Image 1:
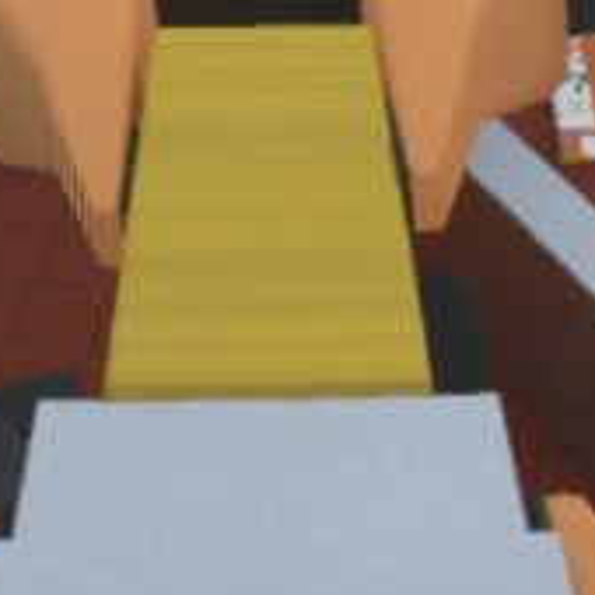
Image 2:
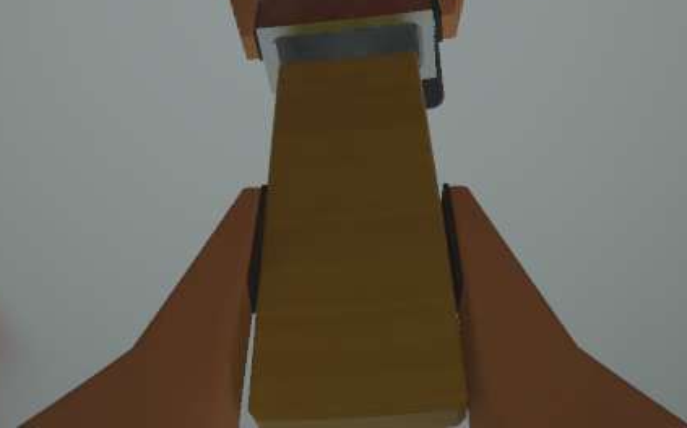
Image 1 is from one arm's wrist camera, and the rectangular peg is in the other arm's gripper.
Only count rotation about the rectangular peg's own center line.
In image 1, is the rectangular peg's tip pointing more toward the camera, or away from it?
toward
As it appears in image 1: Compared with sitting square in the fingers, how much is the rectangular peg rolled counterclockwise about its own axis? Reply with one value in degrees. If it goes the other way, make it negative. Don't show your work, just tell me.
-6
